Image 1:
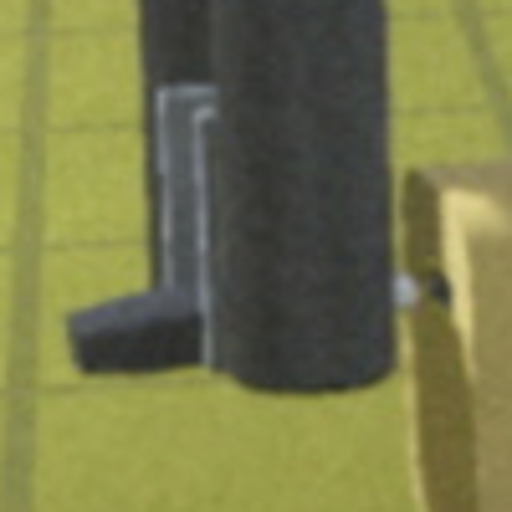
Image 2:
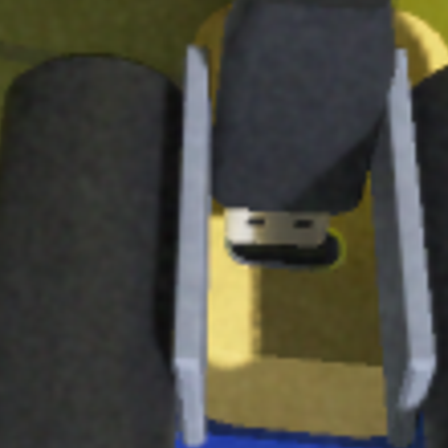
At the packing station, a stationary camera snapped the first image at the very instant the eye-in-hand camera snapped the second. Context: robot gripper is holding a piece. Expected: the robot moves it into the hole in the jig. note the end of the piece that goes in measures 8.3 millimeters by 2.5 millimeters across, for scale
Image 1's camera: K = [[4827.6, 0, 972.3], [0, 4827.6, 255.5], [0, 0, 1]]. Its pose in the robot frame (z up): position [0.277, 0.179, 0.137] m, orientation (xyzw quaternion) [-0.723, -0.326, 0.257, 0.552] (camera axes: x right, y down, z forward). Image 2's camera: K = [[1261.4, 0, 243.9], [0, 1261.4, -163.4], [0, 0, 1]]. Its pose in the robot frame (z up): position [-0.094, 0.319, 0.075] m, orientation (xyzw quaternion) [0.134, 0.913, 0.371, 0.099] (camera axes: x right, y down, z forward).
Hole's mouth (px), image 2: [285, 245]
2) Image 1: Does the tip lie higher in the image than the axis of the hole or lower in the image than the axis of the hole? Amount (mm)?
0 mm
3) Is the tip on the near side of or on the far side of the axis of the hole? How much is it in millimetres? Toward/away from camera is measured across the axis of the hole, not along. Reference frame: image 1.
Near side, 1 mm
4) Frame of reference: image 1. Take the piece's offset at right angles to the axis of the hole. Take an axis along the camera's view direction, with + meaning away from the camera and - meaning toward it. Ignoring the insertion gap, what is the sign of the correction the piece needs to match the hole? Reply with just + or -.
+
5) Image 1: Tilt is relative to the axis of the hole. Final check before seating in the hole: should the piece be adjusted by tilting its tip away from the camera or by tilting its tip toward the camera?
It should be adjusted by tilting its tip 4° away from the camera.
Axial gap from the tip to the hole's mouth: 3 mm
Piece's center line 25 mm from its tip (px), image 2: [313, 26]
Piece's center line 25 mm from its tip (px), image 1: [123, 336]
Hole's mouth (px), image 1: [441, 288]
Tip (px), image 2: [274, 231]
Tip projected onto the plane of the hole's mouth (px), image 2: [273, 250]
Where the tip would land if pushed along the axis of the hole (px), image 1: [444, 286]
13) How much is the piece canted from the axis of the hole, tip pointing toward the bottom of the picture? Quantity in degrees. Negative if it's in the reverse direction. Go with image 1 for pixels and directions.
-3
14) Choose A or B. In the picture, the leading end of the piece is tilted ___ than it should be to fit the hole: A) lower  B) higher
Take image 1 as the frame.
B
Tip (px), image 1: [409, 289]
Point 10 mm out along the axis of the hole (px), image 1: [329, 300]
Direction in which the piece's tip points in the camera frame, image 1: [0.95, -0.16, 0.27]
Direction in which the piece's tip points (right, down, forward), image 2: [-0.09, 0.75, 0.66]
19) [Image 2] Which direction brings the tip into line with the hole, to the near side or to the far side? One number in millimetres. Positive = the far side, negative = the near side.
1
